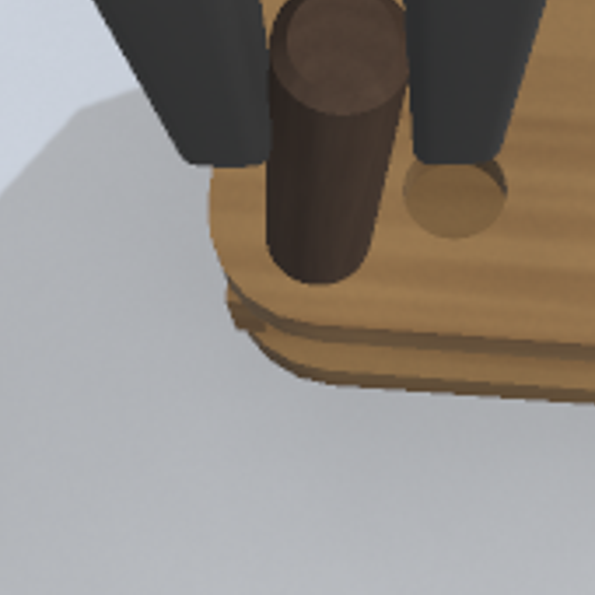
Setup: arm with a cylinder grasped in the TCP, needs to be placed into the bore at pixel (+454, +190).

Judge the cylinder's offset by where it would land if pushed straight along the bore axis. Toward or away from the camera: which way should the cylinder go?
Away from the camera
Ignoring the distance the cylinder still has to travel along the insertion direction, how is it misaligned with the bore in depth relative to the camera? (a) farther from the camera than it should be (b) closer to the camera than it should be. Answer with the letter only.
b
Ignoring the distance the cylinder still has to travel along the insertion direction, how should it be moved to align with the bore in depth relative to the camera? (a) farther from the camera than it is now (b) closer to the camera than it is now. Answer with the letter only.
a
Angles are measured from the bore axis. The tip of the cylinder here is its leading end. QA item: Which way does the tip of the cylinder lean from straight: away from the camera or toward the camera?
The tip leans 6.6° away from the camera.
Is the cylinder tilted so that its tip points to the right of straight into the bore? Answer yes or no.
no
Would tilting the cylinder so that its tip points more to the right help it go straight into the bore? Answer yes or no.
yes
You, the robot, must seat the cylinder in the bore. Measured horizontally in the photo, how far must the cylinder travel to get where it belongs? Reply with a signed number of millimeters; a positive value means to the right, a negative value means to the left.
+13.1 mm
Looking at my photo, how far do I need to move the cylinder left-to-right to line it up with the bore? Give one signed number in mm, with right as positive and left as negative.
+13.1 mm
